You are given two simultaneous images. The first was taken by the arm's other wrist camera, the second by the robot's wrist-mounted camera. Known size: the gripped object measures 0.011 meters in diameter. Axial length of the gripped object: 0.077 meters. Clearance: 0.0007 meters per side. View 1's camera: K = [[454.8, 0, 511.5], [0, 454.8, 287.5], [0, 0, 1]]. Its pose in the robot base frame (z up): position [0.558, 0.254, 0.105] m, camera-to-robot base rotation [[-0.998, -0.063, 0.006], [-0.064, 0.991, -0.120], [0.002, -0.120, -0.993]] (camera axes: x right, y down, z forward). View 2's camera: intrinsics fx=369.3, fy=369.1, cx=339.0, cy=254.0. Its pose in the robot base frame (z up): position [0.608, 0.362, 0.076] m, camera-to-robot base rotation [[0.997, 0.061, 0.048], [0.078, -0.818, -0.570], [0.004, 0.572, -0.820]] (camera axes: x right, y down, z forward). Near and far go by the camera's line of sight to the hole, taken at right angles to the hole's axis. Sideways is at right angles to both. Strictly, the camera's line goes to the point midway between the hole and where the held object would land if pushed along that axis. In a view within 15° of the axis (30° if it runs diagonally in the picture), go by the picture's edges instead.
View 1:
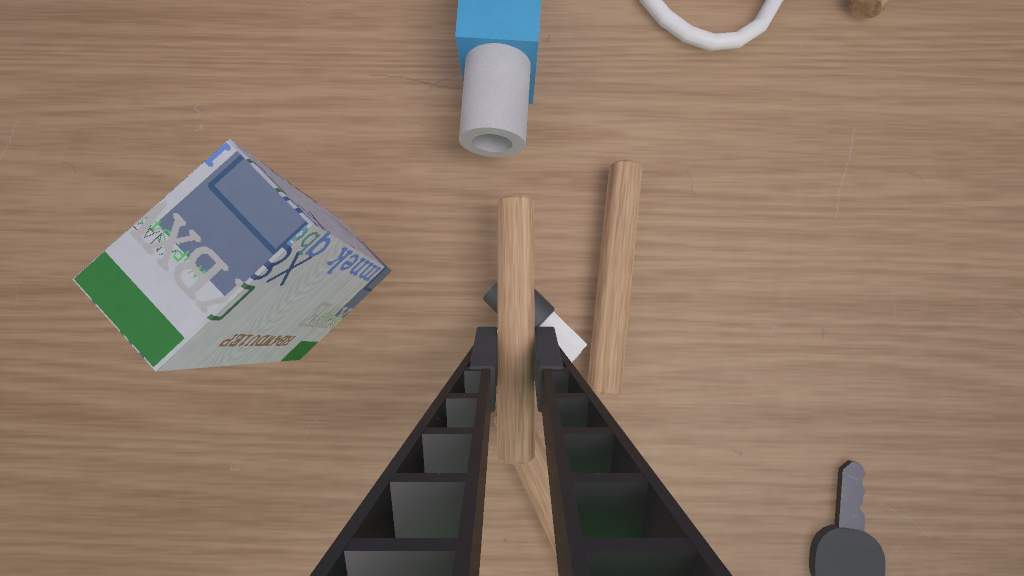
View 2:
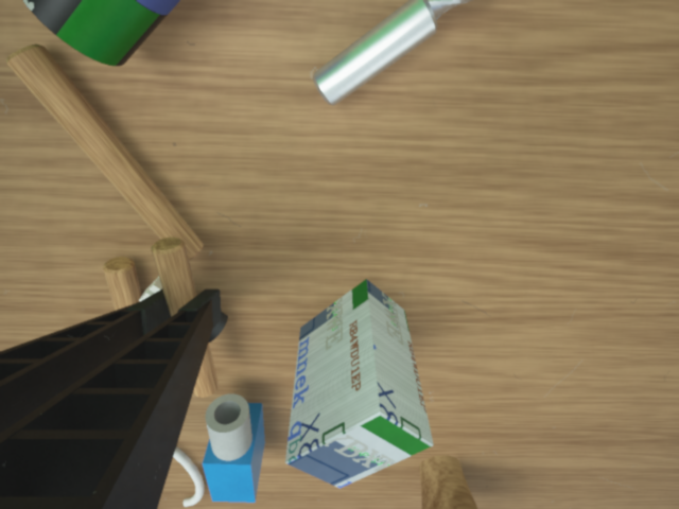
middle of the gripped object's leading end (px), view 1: x=515, y=198
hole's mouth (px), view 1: x=492, y=143
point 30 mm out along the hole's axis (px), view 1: x=485, y=239
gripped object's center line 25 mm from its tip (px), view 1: x=515, y=281
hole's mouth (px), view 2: x=227, y=412
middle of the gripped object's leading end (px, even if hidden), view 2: x=206, y=388
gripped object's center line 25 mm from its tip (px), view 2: x=196, y=349
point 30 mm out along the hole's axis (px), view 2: x=220, y=372
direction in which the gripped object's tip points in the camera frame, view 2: [-0.01, 0.85, 0.53]
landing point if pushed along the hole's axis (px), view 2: x=210, y=409
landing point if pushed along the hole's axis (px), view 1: x=519, y=146
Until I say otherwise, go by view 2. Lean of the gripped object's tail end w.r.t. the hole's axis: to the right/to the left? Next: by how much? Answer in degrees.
2 degrees left
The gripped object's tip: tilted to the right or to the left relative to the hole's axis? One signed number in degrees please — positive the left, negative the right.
-2
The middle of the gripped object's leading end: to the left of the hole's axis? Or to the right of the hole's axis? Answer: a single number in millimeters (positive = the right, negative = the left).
-7.0
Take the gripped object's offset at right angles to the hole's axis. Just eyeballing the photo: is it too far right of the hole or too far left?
It's too far left.
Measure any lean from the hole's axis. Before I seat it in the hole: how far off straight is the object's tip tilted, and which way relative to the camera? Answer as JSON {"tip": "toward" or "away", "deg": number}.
{"tip": "toward", "deg": 4}
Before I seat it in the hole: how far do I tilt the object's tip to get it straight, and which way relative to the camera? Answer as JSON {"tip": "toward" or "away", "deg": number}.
{"tip": "away", "deg": 4}
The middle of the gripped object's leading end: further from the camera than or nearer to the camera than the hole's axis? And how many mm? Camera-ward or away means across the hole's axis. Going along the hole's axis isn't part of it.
4.3 mm further
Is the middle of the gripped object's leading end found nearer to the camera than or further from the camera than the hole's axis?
further
